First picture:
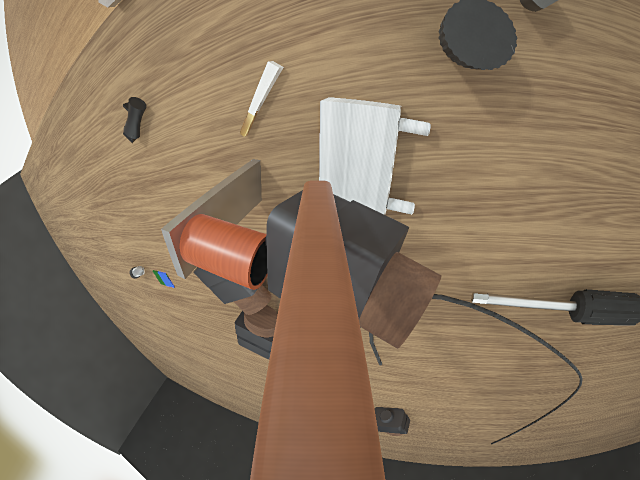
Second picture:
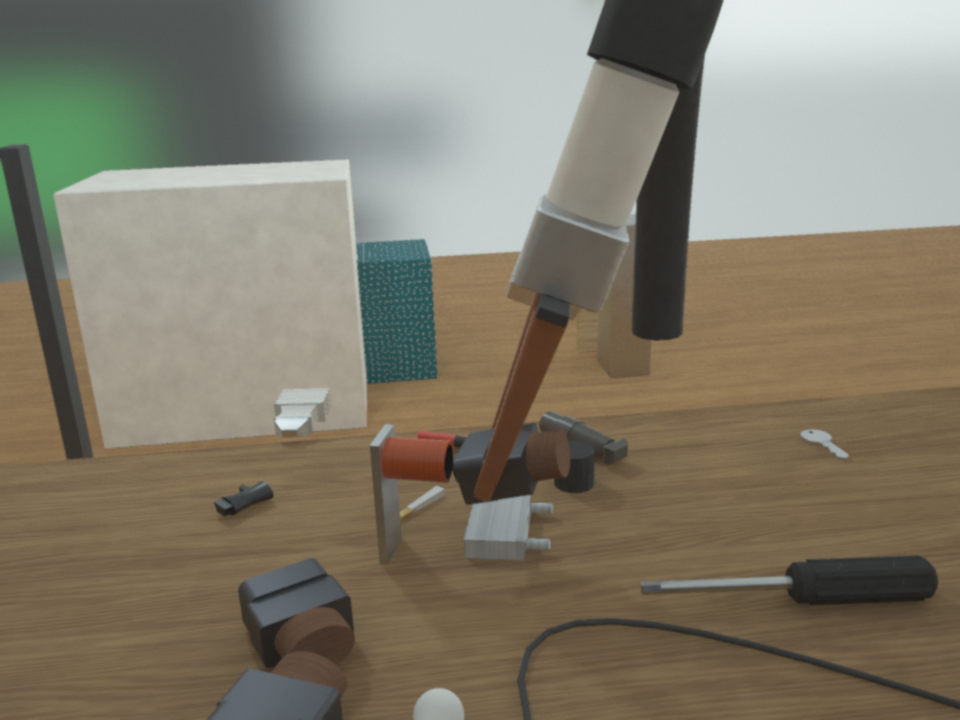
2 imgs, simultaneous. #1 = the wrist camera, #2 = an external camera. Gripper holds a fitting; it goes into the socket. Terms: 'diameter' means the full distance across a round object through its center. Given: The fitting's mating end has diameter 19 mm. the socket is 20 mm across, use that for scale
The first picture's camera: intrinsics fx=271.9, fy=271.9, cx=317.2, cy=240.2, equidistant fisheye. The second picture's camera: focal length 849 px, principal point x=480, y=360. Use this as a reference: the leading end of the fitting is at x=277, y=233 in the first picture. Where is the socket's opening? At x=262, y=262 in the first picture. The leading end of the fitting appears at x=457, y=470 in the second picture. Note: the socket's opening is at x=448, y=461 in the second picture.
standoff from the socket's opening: 2.4 mm
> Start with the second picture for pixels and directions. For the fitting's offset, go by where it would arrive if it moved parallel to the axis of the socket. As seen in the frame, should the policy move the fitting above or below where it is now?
Above
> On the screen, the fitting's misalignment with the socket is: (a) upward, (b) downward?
(b) downward
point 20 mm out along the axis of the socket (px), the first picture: x=306, y=277
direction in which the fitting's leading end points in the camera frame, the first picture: [-0.81, -0.45, 0.37]
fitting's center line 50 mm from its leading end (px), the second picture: x=538, y=456
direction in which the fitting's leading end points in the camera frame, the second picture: [-0.93, 0.19, 0.31]
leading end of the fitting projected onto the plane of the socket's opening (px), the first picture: x=272, y=231
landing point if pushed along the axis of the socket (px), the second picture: x=453, y=469
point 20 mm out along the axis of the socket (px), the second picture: x=482, y=464
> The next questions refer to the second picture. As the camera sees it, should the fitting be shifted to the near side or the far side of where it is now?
the near side
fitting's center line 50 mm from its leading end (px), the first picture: x=383, y=294
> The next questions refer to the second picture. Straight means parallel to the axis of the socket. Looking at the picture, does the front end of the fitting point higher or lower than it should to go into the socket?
lower
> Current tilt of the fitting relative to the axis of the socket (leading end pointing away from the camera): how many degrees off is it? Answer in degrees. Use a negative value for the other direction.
9
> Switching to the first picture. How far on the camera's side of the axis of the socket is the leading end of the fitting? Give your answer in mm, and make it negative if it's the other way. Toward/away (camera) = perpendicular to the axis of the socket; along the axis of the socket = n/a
-0.2
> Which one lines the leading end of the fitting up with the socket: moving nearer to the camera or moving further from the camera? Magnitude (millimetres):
nearer, 0.2 mm
